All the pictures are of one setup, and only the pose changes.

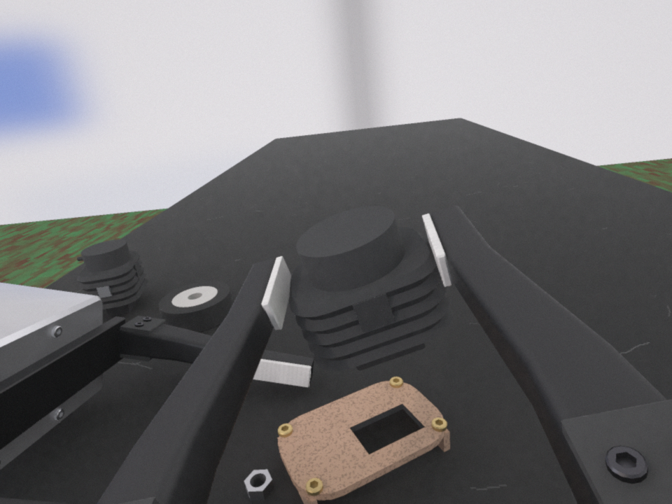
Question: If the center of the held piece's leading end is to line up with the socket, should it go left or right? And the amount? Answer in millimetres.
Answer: 3 mm left

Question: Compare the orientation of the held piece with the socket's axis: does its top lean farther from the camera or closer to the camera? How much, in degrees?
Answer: 7° closer

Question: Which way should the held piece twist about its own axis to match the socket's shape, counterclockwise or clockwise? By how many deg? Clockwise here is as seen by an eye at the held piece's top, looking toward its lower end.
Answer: 20° counterclockwise

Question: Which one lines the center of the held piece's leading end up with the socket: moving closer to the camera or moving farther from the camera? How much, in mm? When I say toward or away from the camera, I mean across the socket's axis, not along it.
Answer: 1 mm closer

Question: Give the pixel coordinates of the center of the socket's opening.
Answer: [386, 427]

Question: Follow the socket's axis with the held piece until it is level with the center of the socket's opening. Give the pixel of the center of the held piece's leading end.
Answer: [393, 425]

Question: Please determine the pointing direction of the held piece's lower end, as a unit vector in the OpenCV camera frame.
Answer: [0.32, 0.84, 0.44]

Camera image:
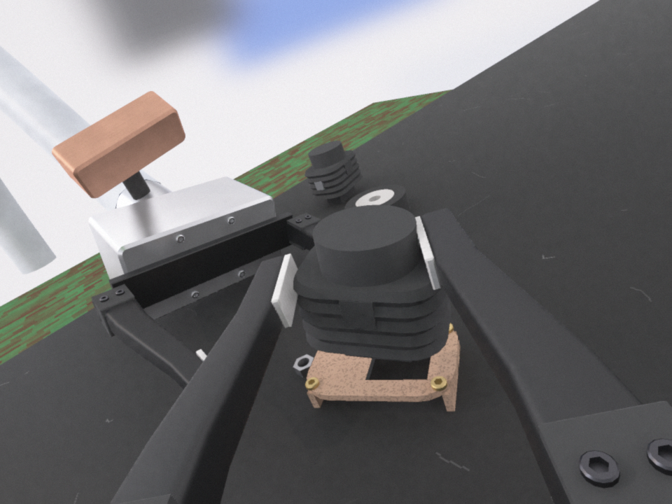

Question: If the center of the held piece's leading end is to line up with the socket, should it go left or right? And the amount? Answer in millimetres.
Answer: 3 mm right

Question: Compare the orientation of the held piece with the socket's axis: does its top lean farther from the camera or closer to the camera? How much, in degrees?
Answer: 4° closer

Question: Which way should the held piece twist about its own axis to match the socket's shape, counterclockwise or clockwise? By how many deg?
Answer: 0°

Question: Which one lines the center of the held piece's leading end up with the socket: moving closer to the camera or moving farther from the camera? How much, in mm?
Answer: 8 mm farther

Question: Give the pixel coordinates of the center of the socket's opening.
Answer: [398, 365]

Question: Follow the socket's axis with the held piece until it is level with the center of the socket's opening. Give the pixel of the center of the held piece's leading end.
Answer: [395, 381]

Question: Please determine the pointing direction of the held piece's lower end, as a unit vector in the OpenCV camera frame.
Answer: [0.17, 0.85, 0.49]

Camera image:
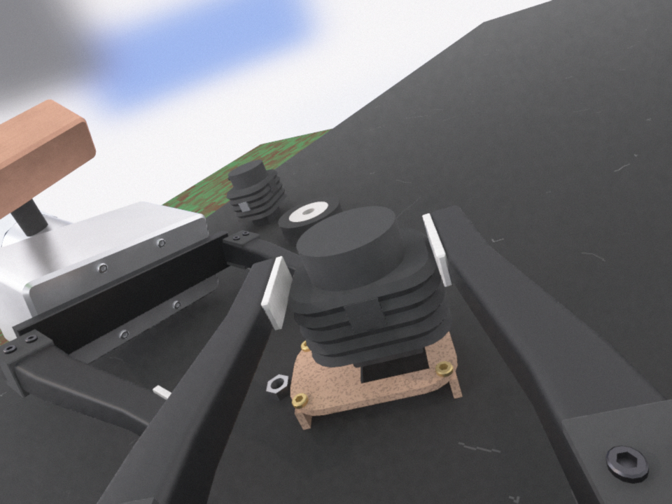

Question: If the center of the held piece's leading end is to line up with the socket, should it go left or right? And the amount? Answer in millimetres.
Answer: 0 mm

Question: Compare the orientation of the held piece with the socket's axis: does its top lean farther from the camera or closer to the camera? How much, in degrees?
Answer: 0°

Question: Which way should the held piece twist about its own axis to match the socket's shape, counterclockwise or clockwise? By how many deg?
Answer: 0°

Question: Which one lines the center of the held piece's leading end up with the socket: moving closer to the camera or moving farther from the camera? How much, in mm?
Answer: 0 mm

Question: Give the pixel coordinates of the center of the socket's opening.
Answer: [392, 360]

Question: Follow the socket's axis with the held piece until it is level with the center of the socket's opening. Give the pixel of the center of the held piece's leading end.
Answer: [392, 360]

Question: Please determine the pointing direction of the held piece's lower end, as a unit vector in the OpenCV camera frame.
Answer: [0.32, 0.84, 0.44]

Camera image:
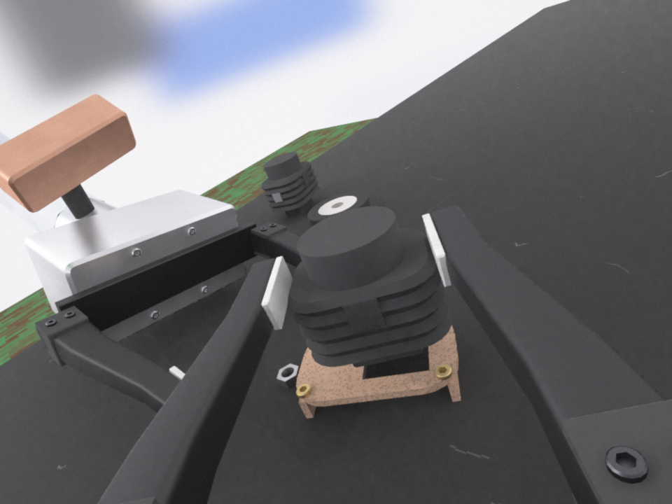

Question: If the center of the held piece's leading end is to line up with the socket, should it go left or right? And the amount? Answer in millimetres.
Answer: 1 mm right

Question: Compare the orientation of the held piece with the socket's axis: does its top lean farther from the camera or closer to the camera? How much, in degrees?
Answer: 1° closer

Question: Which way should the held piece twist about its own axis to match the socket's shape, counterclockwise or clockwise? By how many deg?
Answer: 6° clockwise

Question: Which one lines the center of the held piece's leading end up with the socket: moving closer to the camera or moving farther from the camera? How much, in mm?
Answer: 3 mm farther

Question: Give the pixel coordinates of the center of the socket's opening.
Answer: [395, 359]

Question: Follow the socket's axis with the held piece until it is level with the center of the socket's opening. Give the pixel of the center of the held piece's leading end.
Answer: [394, 366]

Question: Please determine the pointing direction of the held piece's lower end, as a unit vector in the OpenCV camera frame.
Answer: [0.32, 0.84, 0.44]

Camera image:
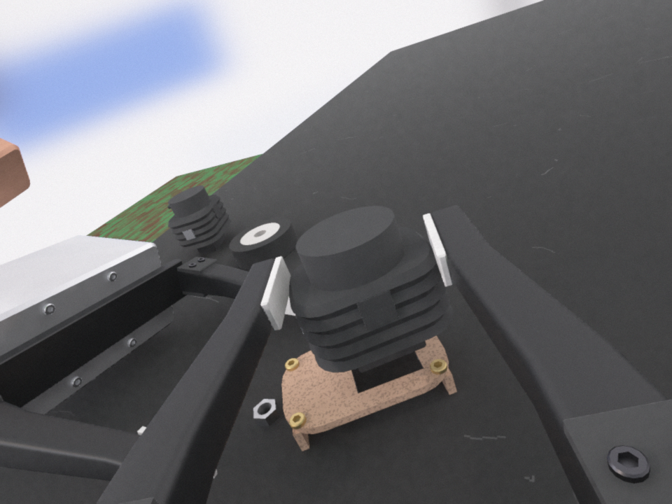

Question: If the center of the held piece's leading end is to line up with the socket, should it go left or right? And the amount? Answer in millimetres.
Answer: 3 mm left

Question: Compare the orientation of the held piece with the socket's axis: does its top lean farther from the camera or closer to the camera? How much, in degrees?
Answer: 1° farther

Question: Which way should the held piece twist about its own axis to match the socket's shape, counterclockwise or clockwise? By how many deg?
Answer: 2° clockwise

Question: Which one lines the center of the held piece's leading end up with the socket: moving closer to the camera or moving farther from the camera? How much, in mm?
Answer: 1 mm farther

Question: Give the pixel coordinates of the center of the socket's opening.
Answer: [385, 366]

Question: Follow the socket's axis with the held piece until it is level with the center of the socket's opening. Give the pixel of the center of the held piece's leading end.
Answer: [393, 364]

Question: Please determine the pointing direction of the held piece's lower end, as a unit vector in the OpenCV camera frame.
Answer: [0.33, 0.84, 0.42]

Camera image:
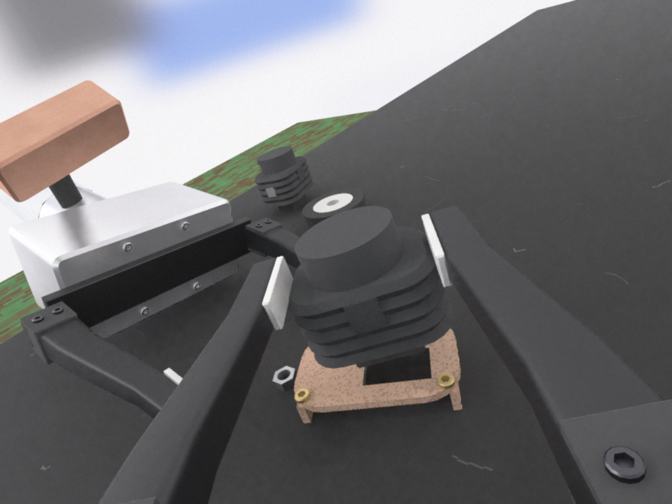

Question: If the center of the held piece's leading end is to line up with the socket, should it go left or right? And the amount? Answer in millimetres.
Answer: 0 mm

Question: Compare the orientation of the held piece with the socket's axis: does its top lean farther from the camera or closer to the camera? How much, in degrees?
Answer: 1° farther

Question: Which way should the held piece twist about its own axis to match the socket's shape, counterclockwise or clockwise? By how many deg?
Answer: 6° clockwise

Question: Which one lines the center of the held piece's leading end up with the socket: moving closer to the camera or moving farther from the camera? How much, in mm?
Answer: 0 mm

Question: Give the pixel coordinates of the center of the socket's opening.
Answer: [396, 366]

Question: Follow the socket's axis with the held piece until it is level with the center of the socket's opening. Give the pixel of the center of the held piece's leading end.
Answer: [396, 366]

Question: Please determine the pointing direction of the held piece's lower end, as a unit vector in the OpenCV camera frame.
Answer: [0.36, 0.83, 0.43]

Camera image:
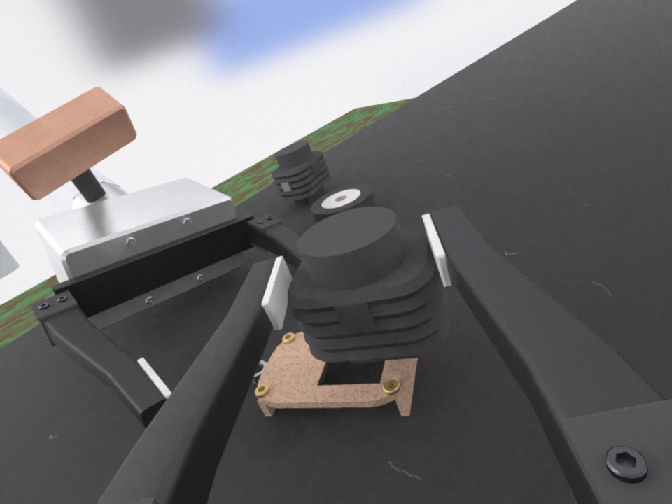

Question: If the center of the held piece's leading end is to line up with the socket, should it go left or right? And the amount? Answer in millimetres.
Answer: 16 mm left

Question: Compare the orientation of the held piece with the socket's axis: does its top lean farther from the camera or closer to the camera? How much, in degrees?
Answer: 1° closer

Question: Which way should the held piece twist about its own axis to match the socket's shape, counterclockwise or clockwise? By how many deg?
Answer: 3° clockwise

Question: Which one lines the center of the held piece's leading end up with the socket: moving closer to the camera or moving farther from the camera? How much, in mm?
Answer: 5 mm farther

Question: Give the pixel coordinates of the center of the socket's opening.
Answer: [352, 368]

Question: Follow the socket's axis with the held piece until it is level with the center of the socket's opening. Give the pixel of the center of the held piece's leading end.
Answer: [393, 361]

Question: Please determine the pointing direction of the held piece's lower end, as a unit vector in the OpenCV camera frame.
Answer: [0.32, 0.84, 0.45]

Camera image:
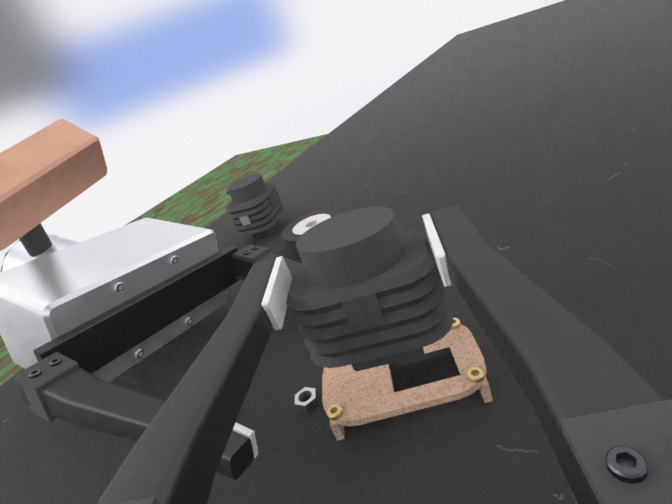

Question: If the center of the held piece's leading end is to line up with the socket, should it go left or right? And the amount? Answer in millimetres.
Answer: 10 mm right

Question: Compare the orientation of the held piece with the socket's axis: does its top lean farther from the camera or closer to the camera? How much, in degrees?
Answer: 4° farther

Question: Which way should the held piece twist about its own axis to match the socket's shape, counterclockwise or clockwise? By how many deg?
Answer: 4° counterclockwise

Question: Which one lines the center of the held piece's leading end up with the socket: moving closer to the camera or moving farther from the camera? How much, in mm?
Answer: 4 mm farther

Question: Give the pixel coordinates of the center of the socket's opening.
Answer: [422, 369]

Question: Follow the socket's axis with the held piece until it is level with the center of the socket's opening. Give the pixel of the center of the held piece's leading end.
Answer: [400, 384]

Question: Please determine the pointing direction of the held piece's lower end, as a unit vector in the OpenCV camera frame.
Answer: [0.33, 0.87, 0.38]
